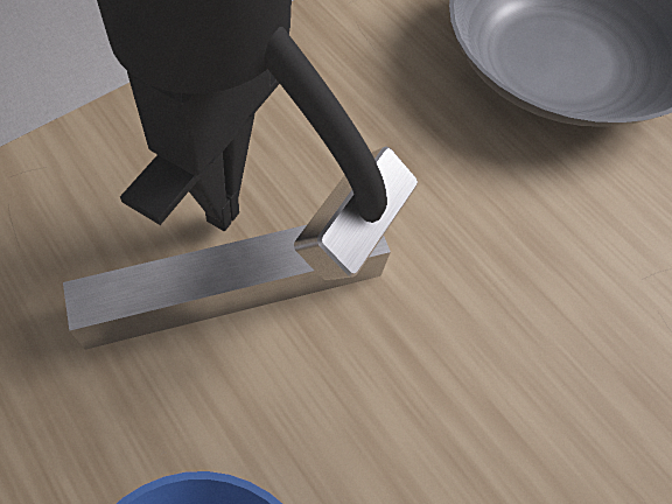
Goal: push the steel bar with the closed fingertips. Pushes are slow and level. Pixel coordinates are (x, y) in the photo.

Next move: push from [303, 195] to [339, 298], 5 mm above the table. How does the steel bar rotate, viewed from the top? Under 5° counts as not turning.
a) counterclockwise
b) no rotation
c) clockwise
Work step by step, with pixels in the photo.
In the photo, it goes mostly down.
The center of mass is at [229, 279]. Projected to the push's height, it's at [230, 287].
The push's line passes right of the center of mass.
Pushing down, right of the center of mass, turns it clockwise.
Answer: c
